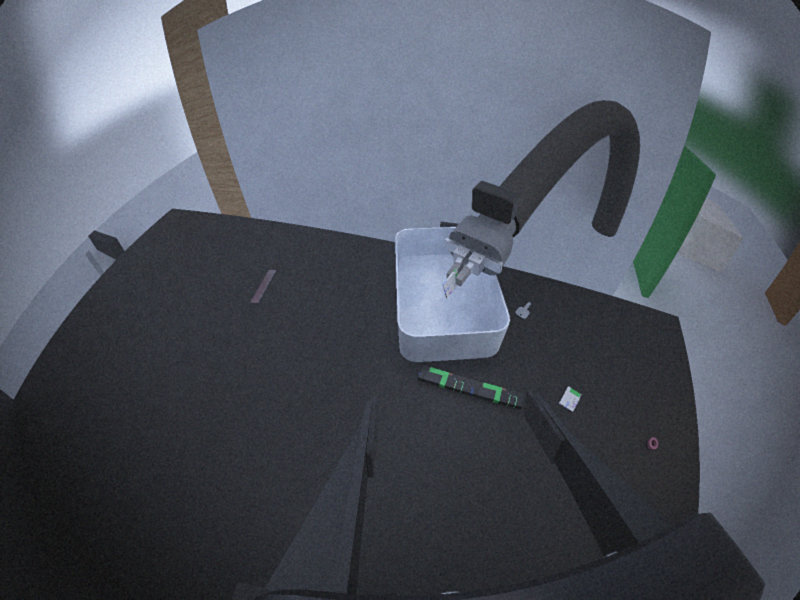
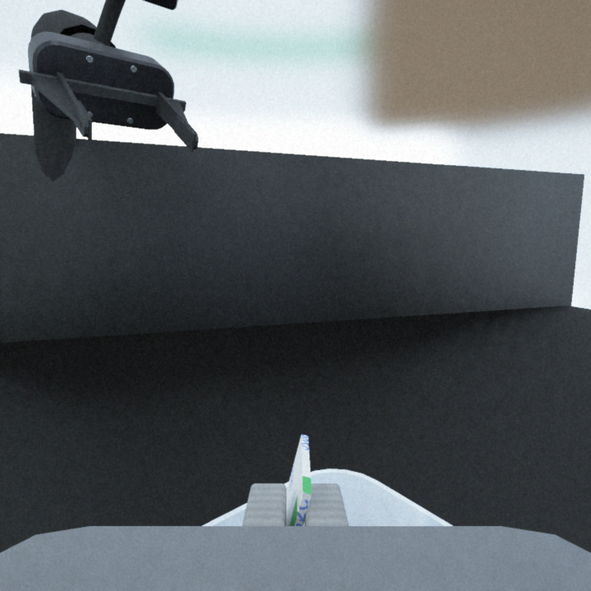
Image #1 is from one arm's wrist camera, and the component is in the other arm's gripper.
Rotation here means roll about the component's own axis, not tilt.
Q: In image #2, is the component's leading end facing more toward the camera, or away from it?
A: Away
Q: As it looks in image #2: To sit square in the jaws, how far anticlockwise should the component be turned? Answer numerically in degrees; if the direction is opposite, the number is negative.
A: 14
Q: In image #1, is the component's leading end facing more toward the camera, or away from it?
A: Toward
